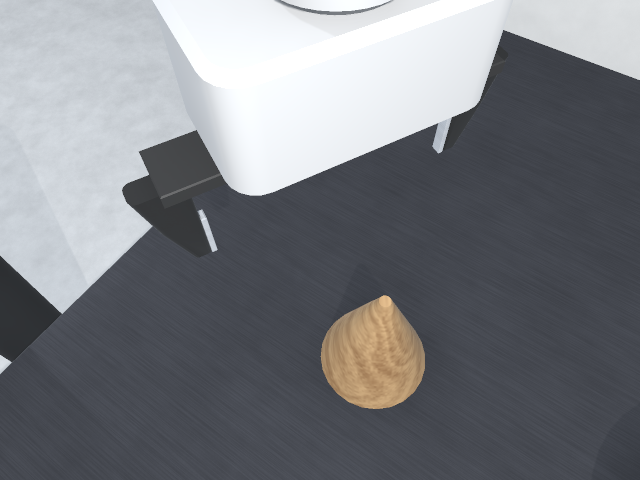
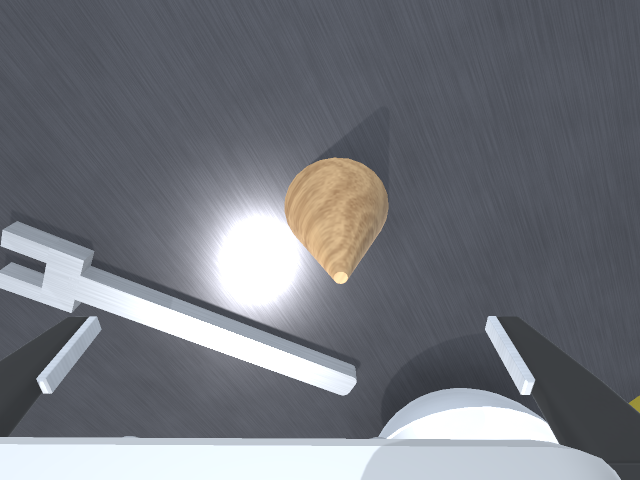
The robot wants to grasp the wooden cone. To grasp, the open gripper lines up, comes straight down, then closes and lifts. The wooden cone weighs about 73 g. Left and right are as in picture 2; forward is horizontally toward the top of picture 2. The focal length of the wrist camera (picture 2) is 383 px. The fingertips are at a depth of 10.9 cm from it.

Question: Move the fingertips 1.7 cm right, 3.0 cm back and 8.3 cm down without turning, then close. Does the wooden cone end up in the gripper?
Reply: Yes.
